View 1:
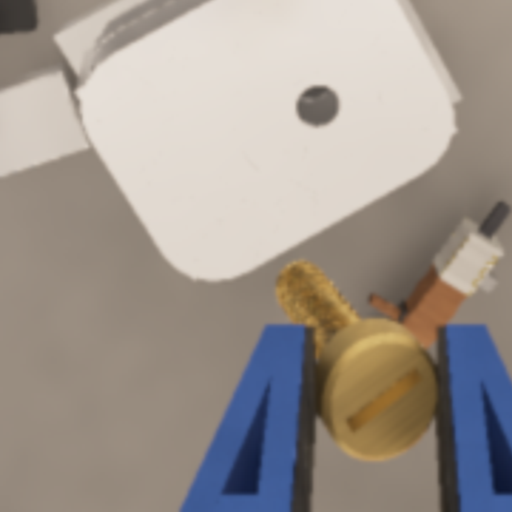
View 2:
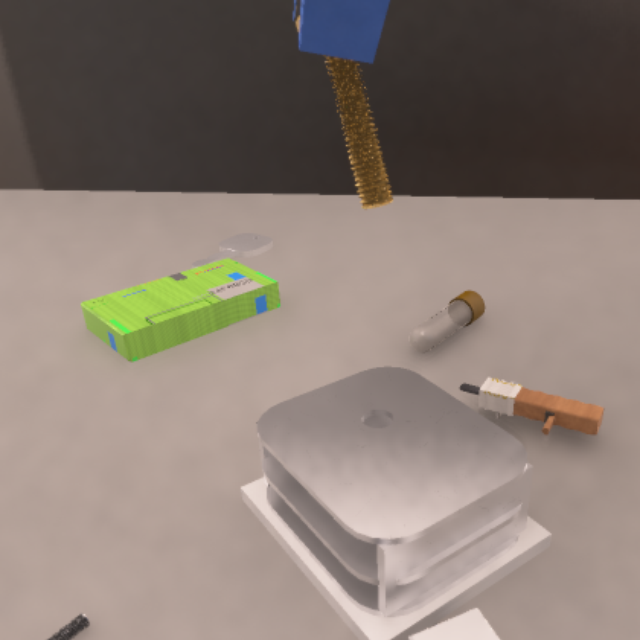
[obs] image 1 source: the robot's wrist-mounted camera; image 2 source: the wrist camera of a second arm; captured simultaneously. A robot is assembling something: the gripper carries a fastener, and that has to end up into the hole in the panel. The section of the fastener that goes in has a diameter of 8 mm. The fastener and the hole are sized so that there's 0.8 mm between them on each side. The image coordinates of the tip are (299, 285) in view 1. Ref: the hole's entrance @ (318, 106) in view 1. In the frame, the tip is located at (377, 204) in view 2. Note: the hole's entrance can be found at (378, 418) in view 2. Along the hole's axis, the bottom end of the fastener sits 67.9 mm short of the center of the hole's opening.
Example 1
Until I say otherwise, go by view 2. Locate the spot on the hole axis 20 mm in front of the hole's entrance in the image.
(376, 360)

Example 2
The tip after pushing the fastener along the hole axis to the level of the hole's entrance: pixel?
(383, 438)

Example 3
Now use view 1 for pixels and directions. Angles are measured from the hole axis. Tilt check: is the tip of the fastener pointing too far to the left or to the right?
left

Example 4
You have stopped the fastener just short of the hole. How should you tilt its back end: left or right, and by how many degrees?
Left, 11°

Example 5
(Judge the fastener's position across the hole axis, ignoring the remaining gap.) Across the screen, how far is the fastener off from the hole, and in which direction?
10.0 mm to the left

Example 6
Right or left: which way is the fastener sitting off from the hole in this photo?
left

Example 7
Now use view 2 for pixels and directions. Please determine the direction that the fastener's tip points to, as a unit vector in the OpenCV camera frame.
[0.22, 0.90, 0.38]

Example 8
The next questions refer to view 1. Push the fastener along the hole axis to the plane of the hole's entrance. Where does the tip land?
(270, 109)

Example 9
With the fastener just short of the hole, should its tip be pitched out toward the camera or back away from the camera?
Out toward the camera

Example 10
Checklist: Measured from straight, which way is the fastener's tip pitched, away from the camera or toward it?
The tip is pitched 10° away from the camera.

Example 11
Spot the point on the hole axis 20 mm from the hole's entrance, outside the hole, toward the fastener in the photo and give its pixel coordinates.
(328, 146)
